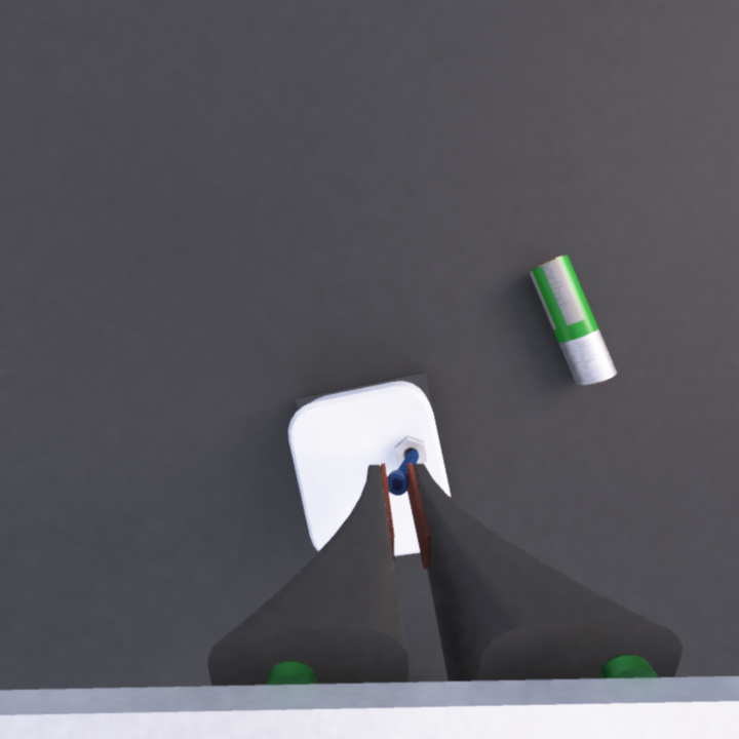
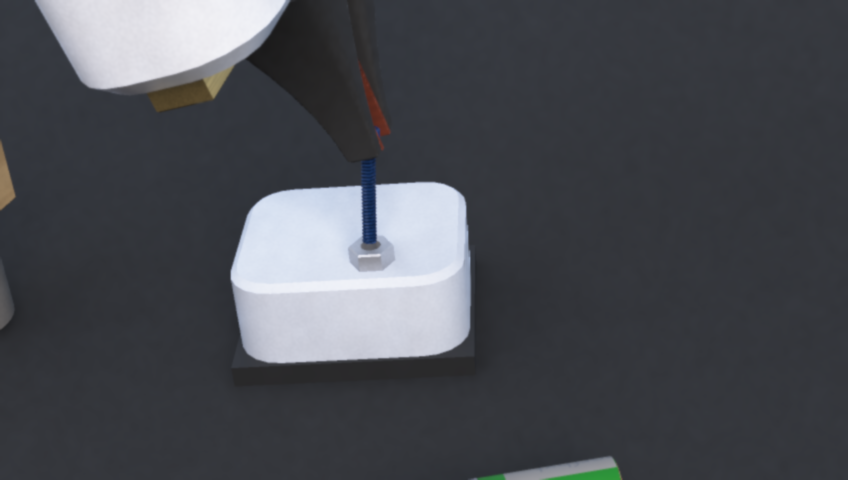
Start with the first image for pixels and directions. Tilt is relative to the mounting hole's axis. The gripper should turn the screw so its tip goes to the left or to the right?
So the tip goes to the left.
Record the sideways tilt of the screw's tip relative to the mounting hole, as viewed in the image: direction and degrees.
Right, 10°
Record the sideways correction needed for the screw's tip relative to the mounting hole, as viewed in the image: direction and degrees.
Left, 10°
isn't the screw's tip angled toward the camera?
no
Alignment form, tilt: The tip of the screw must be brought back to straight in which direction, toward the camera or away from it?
The tip must be brought back 3° toward the camera.
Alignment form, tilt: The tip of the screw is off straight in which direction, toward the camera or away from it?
The tip is off straight by 3° away from the camera.
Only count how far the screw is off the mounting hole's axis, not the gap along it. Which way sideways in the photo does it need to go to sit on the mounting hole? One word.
left
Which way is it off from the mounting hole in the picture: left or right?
Right
